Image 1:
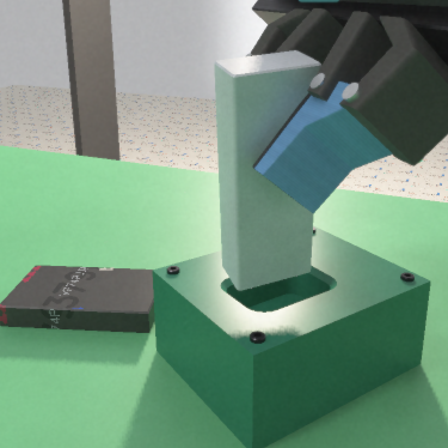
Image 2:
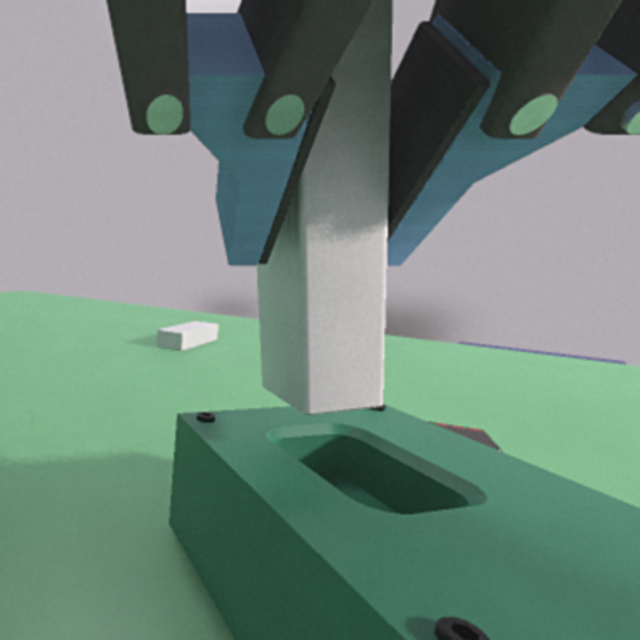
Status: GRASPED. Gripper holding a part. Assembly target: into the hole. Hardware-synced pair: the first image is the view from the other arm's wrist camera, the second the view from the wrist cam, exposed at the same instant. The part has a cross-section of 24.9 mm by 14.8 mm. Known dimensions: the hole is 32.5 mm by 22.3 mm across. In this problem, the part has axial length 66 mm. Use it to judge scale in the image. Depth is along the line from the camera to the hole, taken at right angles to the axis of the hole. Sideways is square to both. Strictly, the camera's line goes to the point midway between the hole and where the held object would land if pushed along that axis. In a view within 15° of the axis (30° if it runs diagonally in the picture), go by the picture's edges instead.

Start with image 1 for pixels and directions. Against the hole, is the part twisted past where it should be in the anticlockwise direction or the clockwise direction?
clockwise

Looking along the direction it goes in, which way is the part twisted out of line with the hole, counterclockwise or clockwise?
It's twisted 13° clockwise out of line.

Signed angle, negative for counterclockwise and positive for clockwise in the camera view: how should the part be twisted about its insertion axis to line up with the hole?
-13°

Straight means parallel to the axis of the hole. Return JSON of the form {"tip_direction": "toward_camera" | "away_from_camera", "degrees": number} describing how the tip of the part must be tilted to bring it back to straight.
{"tip_direction": "toward_camera", "degrees": 10}

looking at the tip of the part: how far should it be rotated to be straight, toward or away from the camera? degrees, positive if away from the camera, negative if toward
-10°

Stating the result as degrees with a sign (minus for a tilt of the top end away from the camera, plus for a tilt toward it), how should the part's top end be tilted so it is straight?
-10°

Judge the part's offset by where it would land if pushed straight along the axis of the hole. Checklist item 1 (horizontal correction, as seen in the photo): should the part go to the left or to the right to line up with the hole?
Right

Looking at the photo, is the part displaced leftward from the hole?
Yes

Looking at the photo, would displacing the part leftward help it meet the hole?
No

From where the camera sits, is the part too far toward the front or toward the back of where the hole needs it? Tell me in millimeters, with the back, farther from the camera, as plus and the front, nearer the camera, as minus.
-10 mm

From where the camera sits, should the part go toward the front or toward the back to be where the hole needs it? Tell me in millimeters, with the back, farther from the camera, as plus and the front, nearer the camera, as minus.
+10 mm
